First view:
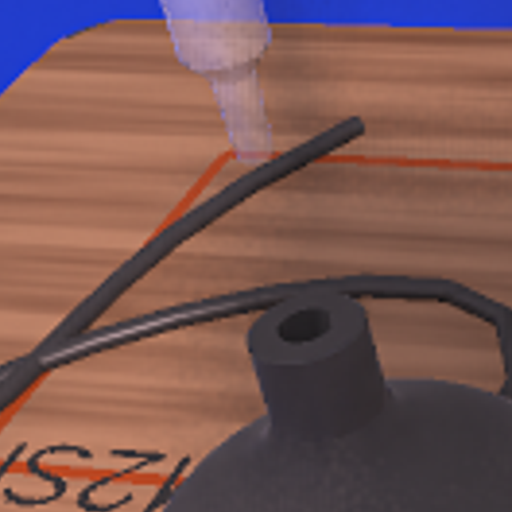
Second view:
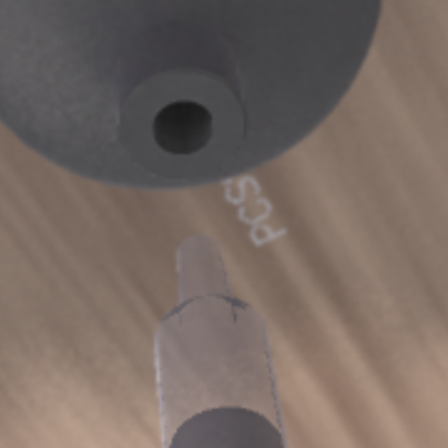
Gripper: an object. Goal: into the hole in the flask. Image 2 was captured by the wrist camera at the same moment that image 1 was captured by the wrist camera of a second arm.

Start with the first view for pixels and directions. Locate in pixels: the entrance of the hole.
(305, 325)
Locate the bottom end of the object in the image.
(256, 154)
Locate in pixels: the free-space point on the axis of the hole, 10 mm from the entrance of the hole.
(284, 251)
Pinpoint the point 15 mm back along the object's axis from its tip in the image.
(220, 30)
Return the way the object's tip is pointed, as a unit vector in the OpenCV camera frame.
[0.11, 0.83, 0.55]
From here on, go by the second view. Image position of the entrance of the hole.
(183, 128)
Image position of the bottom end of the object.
(199, 251)
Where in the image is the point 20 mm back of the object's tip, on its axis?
(218, 393)
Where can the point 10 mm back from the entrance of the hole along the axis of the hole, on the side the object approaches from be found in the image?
(189, 179)
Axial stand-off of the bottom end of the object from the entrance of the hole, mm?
22.3 mm
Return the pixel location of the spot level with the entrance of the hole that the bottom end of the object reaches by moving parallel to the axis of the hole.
(183, 128)
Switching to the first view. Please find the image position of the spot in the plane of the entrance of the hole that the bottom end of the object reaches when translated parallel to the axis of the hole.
(305, 325)
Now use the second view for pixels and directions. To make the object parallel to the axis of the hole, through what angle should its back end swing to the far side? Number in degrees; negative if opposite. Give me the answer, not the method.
0
